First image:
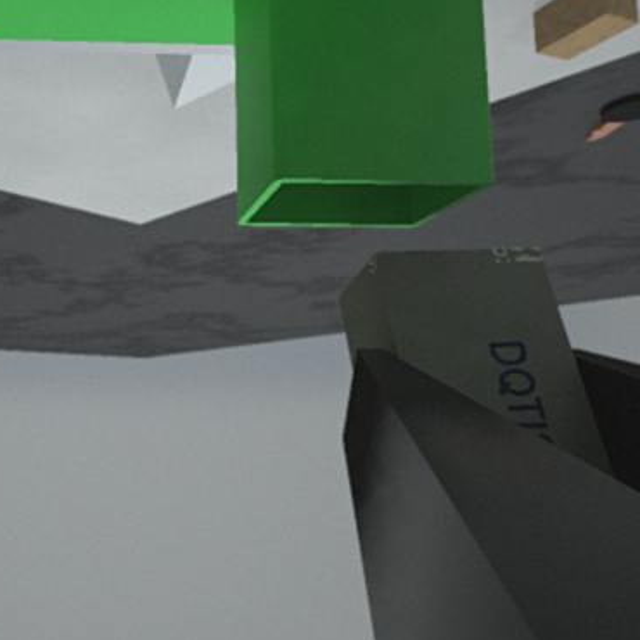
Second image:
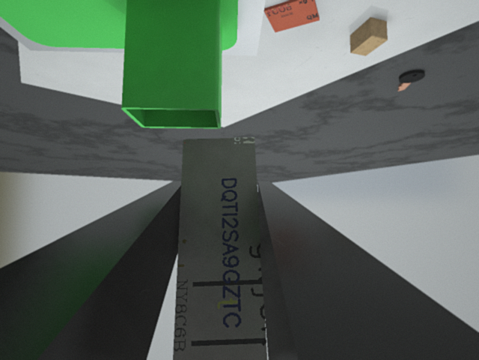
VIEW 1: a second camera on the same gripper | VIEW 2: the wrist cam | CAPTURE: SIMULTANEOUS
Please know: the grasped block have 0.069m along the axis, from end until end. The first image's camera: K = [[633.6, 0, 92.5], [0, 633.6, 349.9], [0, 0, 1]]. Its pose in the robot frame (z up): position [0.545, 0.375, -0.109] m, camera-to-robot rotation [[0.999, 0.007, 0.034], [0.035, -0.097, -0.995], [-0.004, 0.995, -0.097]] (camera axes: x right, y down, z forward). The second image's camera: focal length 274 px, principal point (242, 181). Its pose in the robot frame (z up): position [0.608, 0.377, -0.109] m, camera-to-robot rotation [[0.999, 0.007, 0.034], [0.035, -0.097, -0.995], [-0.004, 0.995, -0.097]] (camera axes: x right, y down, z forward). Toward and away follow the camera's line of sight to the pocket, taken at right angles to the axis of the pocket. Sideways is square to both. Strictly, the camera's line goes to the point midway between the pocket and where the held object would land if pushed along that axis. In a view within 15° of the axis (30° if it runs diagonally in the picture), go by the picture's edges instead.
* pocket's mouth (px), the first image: (353, 205)
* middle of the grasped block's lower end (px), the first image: (431, 272)
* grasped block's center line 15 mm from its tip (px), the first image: (453, 359)
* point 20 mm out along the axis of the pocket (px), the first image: (358, 336)
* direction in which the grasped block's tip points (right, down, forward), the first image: [-0.04, -0.93, 0.36]
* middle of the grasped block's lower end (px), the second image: (220, 148)
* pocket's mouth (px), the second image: (176, 119)
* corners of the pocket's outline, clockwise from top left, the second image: (125, 109), (214, 110), (217, 127), (144, 126)
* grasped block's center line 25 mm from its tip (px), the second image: (221, 213)
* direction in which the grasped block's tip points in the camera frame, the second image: [-0.04, -0.93, 0.36]
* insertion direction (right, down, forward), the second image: [0.00, -1.00, 0.10]
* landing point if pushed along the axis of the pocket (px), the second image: (220, 125)
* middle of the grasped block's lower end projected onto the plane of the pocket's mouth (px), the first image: (428, 220)
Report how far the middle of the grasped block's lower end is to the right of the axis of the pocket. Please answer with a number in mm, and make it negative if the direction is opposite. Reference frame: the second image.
16.0
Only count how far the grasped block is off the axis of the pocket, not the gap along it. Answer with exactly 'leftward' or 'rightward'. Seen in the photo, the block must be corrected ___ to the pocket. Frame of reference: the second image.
leftward
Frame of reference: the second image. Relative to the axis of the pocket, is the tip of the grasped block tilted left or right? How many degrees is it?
0°
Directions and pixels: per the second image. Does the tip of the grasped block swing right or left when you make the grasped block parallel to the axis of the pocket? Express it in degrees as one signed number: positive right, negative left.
0
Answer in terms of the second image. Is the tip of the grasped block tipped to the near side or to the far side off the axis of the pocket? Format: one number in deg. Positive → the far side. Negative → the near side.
16
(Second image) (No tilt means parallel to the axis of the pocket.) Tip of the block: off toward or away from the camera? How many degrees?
Away, 16°
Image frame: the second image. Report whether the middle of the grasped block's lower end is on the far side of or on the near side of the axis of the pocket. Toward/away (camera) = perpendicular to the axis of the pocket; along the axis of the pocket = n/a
far side
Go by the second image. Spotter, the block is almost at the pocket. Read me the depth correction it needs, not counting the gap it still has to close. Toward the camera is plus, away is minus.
+4.5 mm
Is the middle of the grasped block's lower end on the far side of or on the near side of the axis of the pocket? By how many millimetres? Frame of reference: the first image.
12.8 mm to the far side
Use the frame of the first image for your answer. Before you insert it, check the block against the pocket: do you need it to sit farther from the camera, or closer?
Closer
